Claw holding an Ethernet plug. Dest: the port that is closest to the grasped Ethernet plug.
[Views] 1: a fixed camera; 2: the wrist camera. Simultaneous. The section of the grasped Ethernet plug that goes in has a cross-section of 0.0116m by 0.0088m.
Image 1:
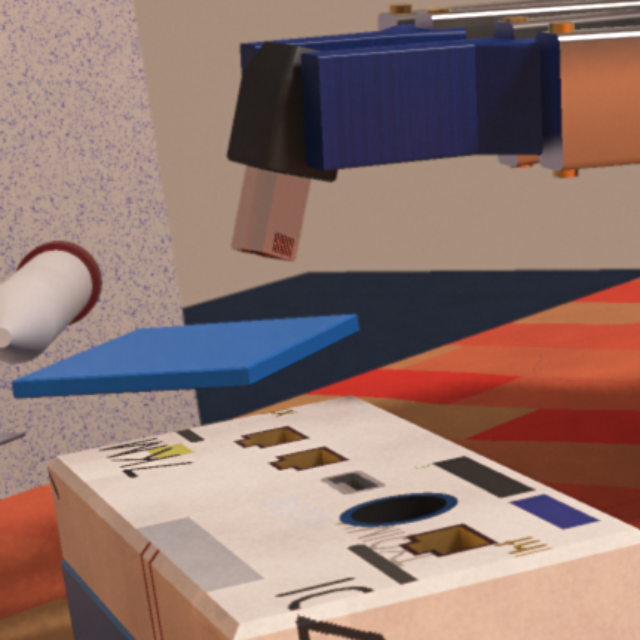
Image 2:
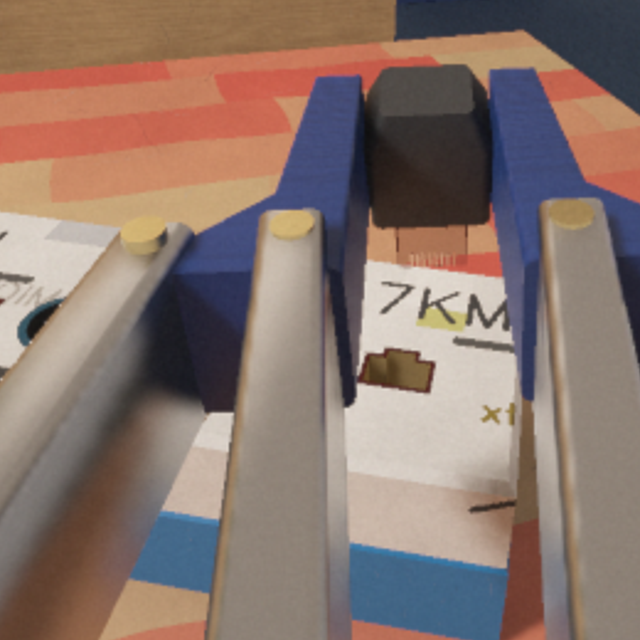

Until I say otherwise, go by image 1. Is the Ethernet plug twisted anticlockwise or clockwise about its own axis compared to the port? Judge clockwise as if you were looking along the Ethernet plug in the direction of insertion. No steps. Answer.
anticlockwise
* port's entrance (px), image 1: [274, 437]
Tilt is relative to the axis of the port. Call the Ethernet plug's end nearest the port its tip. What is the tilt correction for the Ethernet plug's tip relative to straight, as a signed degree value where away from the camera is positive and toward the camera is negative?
+3°
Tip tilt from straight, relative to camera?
3° toward the camera.
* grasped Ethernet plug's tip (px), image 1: [264, 254]
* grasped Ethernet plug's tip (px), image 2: [432, 251]
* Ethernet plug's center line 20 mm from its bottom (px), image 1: [285, 143]
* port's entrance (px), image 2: [397, 372]
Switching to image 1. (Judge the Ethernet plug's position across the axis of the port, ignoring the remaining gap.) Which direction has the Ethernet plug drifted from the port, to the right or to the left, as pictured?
It has drifted to the right.
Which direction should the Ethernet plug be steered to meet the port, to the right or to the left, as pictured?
It should be steered to the left.
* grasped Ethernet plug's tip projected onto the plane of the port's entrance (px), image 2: [422, 393]
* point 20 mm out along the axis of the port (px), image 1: [257, 326]
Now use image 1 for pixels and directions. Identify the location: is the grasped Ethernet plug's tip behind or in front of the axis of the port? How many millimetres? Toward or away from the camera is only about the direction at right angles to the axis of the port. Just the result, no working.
7 mm behind
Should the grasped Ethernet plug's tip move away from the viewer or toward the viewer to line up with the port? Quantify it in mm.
7 mm toward
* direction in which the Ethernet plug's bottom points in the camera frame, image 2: [0.04, 0.70, 0.71]
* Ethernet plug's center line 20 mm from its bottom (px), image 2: [429, 172]
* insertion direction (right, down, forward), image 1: [0.13, 0.98, 0.17]
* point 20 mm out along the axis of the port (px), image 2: [401, 286]
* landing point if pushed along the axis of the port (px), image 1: [290, 427]
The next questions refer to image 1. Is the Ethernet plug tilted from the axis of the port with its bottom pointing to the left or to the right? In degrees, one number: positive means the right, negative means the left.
-19
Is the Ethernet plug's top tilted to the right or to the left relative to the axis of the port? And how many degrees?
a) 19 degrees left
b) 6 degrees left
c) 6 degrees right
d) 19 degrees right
d
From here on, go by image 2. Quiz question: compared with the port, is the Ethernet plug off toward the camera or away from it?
Toward it
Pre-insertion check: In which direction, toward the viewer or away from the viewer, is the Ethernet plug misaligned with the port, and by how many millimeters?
Toward the viewer, 5 mm
